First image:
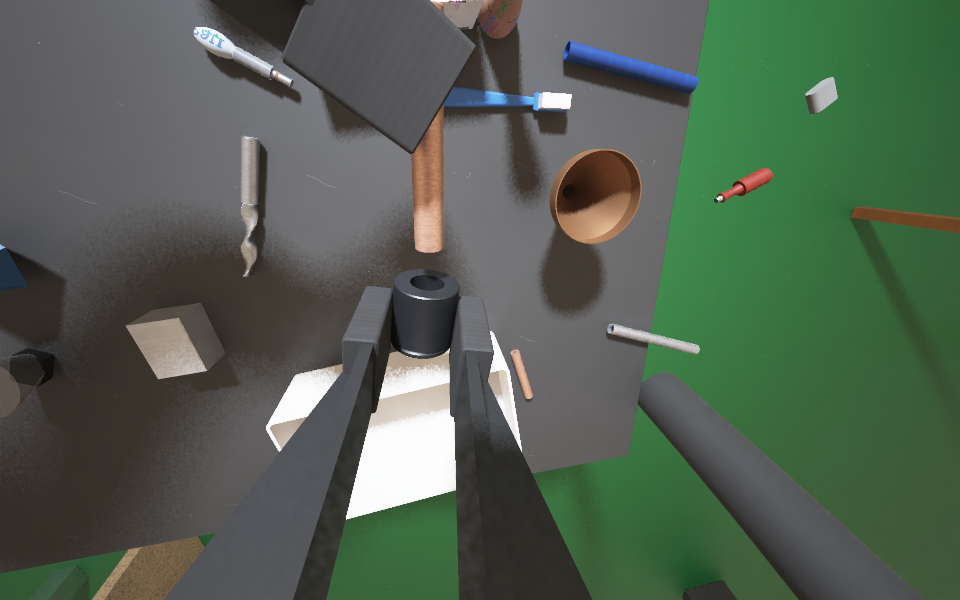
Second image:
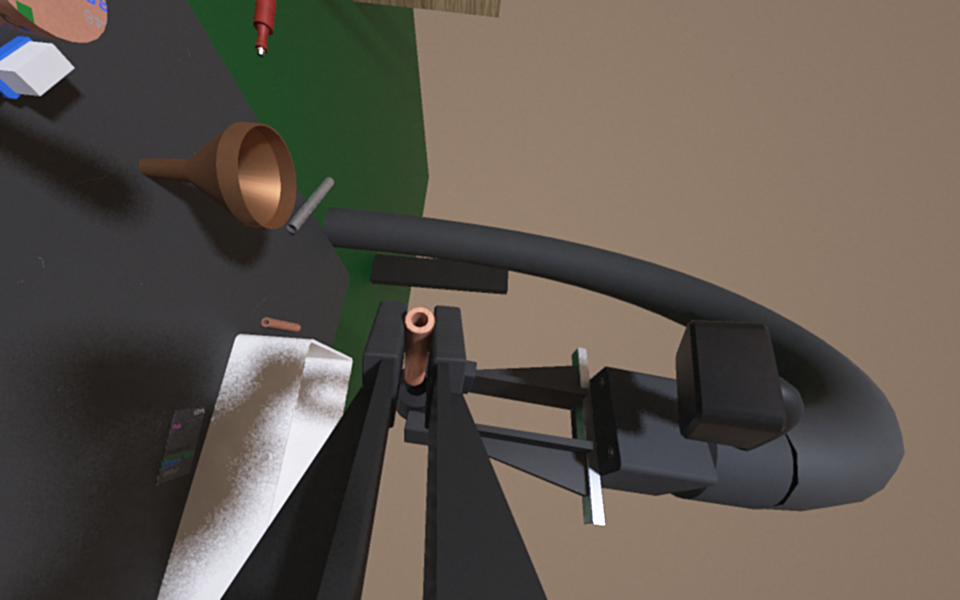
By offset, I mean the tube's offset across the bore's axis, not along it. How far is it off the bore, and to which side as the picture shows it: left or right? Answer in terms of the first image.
0.6 mm to the left
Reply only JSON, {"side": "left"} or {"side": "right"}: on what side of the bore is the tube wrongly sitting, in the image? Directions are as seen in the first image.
{"side": "left"}
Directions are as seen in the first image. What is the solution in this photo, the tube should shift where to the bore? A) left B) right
B
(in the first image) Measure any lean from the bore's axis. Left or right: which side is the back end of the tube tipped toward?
Left
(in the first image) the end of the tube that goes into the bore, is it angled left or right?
right
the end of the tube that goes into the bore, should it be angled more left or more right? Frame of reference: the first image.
left
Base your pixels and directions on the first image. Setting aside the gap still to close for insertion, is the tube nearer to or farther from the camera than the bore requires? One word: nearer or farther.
farther
